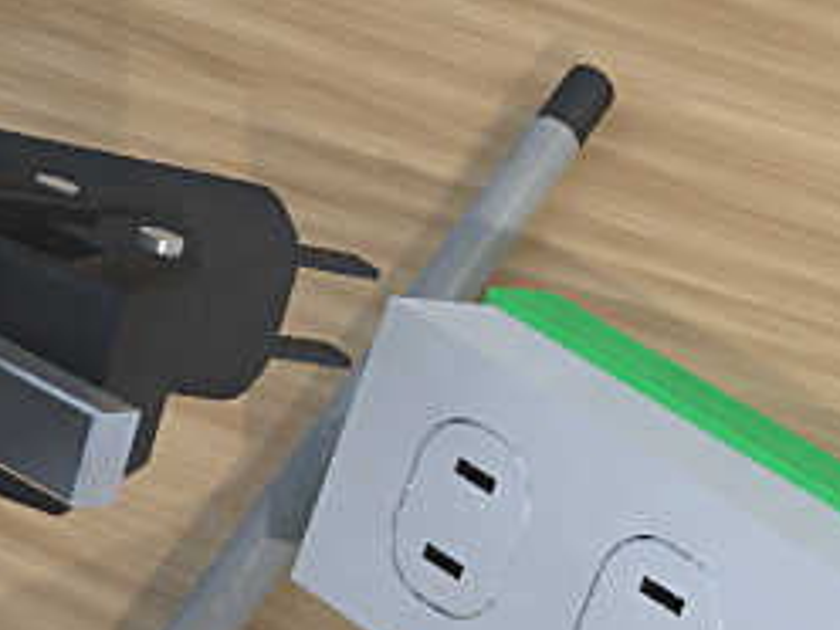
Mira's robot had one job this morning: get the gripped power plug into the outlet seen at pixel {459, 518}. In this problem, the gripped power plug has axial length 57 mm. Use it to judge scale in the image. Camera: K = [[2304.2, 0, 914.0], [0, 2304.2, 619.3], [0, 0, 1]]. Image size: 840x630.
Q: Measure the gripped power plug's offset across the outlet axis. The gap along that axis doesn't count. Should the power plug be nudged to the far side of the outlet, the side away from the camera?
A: No

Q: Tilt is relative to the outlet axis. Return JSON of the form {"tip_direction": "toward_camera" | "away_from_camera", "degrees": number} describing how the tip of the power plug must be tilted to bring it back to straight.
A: {"tip_direction": "away_from_camera", "degrees": 12}

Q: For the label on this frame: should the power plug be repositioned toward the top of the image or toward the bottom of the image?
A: Bottom

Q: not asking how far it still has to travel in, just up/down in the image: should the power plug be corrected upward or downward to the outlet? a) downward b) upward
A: a

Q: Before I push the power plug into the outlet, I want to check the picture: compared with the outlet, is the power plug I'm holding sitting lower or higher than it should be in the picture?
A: higher

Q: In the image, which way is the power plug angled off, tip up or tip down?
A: Tip down
